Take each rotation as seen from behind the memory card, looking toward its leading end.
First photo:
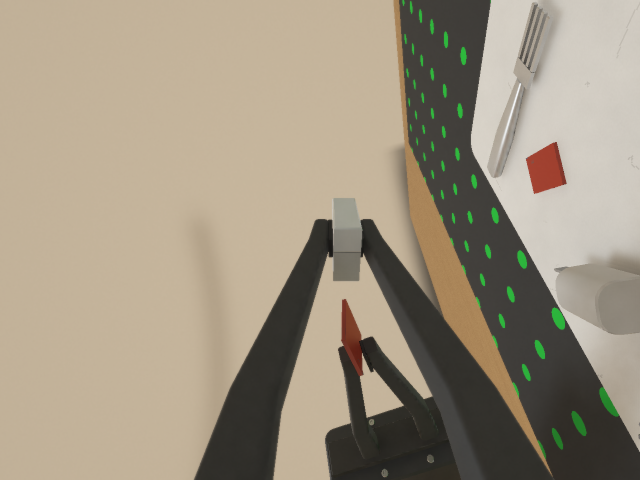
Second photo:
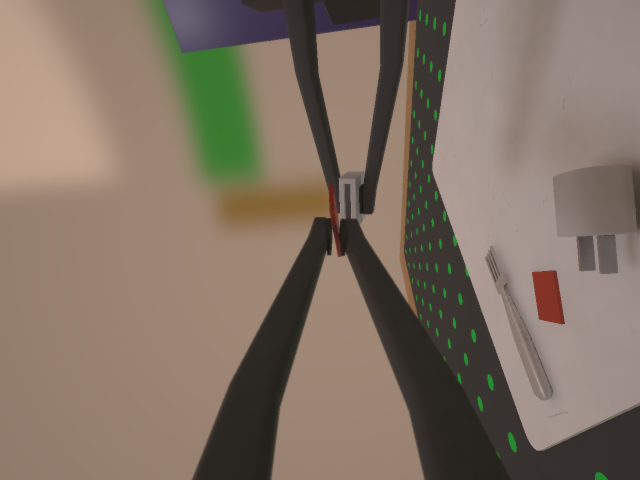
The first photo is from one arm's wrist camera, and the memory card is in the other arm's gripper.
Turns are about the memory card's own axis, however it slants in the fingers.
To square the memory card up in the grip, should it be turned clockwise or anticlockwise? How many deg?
Clockwise, 13°
